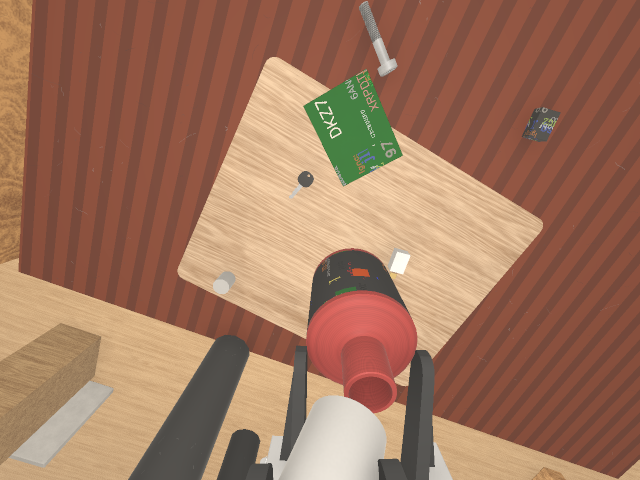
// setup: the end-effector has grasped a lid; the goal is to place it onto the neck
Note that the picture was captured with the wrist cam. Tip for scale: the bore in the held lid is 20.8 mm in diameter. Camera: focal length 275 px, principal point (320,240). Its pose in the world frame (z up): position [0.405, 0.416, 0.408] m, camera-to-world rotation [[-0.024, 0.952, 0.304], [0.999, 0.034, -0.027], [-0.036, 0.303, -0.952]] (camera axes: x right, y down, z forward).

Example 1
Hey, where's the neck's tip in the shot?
(370,394)

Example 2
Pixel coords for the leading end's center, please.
(347,426)

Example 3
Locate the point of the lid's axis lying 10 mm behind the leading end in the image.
(337,456)

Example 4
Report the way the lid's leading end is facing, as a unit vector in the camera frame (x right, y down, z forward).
[0.36, -0.31, 0.88]

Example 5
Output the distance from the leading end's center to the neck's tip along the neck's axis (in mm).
9.4

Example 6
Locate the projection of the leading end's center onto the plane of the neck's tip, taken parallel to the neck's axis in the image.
(345,401)

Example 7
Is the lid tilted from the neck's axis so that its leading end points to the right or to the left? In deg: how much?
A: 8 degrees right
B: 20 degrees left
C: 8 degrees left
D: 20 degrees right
D

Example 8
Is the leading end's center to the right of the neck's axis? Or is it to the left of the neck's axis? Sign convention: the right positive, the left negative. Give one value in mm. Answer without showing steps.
-9.3

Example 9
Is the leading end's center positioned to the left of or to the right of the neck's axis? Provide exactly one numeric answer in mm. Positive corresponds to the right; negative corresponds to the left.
-9.3

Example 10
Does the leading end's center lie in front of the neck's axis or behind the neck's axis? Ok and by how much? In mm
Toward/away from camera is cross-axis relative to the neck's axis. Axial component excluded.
2.5 mm behind

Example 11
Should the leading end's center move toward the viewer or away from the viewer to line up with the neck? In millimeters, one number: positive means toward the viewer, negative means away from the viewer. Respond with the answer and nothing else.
2.5

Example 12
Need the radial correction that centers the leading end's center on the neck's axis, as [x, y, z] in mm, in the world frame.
[-4.0, 8.8, -0.1]

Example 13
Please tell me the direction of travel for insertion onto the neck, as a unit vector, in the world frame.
[0.00, -0.01, -1.00]

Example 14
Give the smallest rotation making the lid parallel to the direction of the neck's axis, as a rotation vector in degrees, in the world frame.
[-20, -2, 0]
